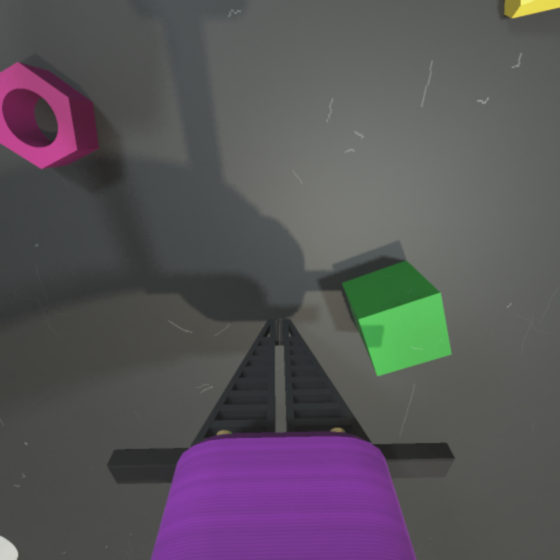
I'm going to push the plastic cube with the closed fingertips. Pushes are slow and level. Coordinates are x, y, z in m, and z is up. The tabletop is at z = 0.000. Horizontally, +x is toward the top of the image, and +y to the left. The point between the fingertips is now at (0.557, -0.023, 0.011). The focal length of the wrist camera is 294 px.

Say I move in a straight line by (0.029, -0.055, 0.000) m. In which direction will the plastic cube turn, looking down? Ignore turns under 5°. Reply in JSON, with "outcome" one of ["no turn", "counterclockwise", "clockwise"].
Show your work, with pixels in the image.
The push goes from (279, 322) to (383, 274).
In the image, it goes mostly right.
The center of mass is at (392, 316). Projected to the push's height, it's at (387, 308).
The push's line passes above the center of mass.
Pushing right, above the center of mass, turns it clockwise.
Answer: {"outcome": "clockwise"}

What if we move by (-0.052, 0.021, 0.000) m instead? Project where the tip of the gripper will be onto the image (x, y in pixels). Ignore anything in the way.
(246, 390)

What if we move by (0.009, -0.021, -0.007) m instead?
(315, 301)

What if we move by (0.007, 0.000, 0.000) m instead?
(279, 312)

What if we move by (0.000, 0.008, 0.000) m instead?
(265, 322)

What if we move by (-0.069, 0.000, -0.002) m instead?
(279, 406)
